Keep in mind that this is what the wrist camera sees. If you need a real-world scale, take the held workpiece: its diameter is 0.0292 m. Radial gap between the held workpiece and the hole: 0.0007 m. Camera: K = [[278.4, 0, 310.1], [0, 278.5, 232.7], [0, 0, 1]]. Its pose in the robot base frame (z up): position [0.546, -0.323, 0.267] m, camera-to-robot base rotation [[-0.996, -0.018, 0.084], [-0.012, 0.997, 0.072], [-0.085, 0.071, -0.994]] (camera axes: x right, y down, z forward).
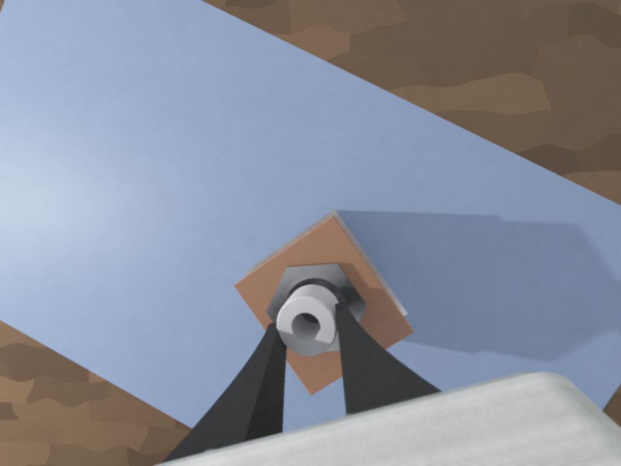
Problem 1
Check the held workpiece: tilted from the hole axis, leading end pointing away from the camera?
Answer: No

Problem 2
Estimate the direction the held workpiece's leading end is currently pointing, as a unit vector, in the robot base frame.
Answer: [-0.10, -0.03, -0.99]

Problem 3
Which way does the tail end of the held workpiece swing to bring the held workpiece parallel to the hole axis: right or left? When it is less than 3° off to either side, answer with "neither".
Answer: Right

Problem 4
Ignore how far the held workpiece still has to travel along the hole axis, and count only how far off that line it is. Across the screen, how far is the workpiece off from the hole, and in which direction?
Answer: 0.9 mm to the left

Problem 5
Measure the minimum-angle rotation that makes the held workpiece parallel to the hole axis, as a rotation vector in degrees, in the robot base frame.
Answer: [2, -6, 0]

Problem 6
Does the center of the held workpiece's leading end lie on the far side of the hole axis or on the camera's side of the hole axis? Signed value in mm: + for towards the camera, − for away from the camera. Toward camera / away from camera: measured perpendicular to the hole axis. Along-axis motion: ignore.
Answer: -0.7
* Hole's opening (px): (315, 308)
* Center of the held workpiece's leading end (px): (313, 310)
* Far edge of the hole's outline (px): (310, 335)
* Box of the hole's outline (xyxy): [288, 281, 343, 335]
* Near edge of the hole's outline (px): (321, 282)
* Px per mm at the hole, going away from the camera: 1.8
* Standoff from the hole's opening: 1.6 mm
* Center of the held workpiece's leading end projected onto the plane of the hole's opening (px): (313, 309)
